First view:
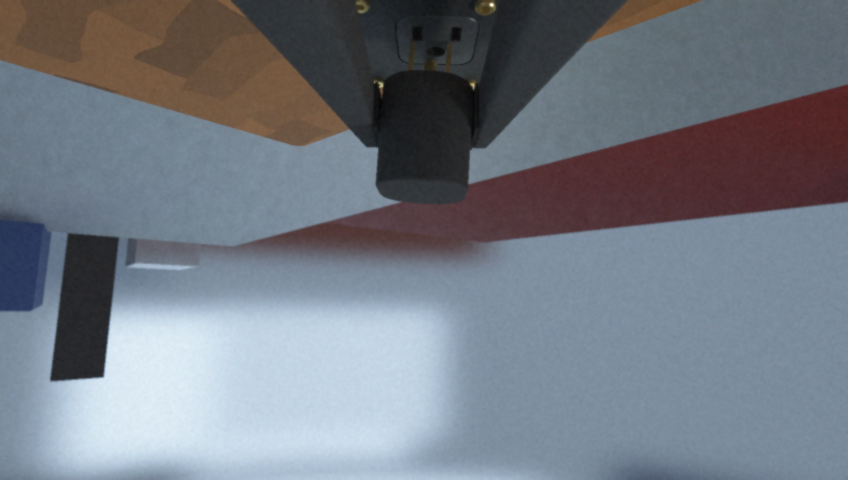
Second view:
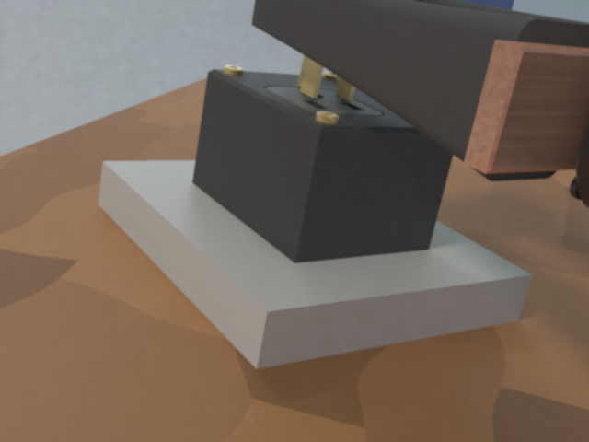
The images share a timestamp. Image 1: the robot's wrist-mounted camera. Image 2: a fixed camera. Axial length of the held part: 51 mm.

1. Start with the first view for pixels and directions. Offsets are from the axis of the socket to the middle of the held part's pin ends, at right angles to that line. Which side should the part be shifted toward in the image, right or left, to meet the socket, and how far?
Right, 1.9 mm
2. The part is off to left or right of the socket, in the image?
Left
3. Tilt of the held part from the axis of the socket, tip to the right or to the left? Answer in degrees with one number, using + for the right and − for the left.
+2
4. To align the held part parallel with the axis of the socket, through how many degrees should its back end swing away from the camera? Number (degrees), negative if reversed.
-1
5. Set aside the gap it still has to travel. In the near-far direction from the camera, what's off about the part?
It's too far from the camera.
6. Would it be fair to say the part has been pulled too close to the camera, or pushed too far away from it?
pushed
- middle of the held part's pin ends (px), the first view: [430, 54]
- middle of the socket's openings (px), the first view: [436, 42]
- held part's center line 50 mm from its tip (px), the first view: [421, 191]
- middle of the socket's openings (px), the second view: [323, 100]
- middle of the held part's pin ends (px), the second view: [316, 93]
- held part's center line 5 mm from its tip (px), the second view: [319, 76]
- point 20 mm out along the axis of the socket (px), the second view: [337, 29]
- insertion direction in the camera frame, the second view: [-0.18, 0.92, 0.34]
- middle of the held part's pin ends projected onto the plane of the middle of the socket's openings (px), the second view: [315, 94]
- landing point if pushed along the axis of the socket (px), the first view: [430, 53]
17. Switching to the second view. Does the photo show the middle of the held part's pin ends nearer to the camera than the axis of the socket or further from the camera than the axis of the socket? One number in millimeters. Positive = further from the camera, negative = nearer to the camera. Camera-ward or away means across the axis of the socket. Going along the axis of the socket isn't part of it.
+6.4
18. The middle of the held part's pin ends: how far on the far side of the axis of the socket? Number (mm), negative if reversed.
+6.4
